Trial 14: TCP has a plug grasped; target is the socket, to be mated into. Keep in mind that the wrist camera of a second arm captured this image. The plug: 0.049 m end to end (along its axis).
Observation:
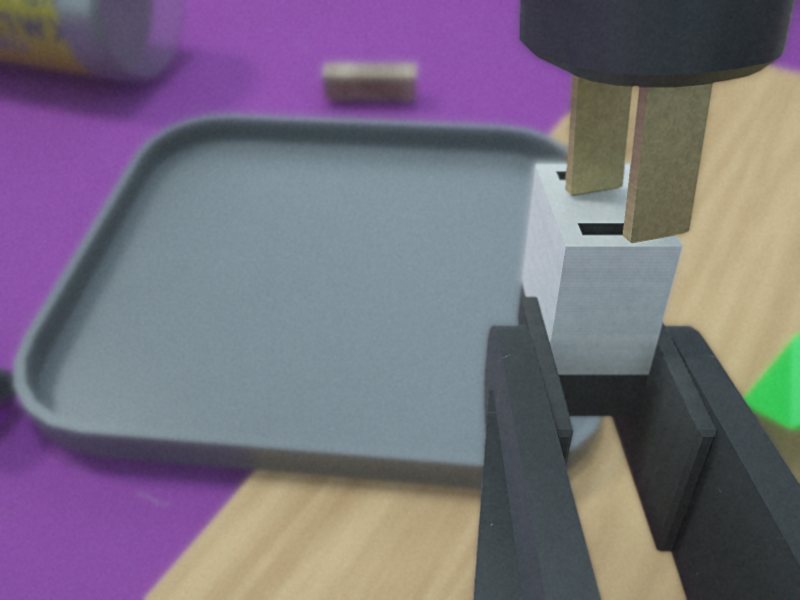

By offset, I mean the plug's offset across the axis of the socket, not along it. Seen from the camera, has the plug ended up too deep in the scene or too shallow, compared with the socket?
Too shallow
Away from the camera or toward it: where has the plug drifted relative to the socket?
Toward it
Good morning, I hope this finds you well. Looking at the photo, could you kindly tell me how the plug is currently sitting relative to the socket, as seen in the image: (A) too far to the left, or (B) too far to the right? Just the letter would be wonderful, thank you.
B
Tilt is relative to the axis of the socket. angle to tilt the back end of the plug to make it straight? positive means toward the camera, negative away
+3°
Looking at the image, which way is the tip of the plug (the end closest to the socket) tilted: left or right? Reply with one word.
right
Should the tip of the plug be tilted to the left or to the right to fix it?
The tip should be tilted to the left.
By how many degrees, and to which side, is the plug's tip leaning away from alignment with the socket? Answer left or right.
5 degrees, right
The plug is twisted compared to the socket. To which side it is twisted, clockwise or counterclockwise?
Counterclockwise
